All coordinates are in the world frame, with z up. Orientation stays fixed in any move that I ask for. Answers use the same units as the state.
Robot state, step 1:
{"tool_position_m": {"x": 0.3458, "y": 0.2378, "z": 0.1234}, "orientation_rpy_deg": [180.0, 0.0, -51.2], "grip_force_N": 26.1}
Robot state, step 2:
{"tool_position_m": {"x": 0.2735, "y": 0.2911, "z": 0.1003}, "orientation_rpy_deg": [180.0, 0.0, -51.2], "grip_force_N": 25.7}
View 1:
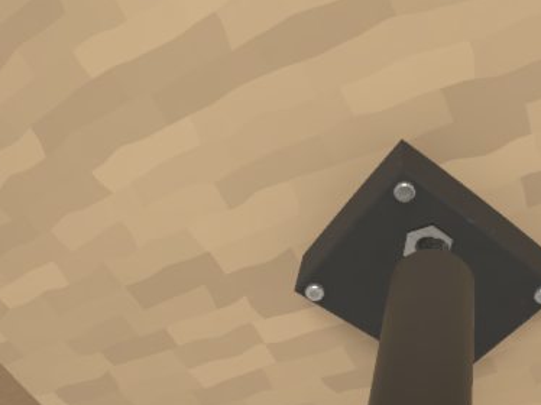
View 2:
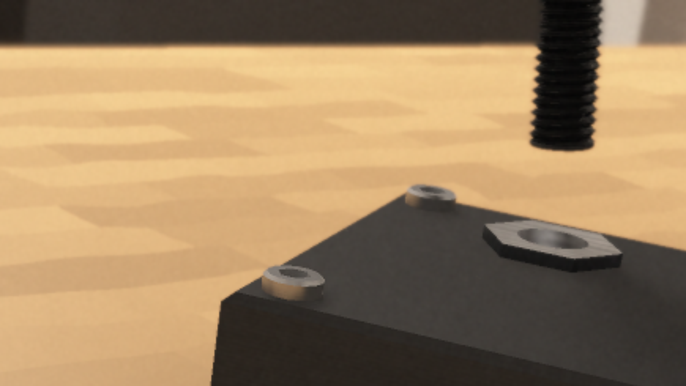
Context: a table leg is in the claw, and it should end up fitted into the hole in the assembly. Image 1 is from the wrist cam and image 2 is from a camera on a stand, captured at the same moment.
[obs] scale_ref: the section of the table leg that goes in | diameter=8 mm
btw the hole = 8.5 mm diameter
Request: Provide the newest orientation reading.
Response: [180.0, 0.0, -51.2]
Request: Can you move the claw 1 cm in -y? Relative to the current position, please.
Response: {"x": 0.0000, "y": -0.0100, "z": 0.0000}
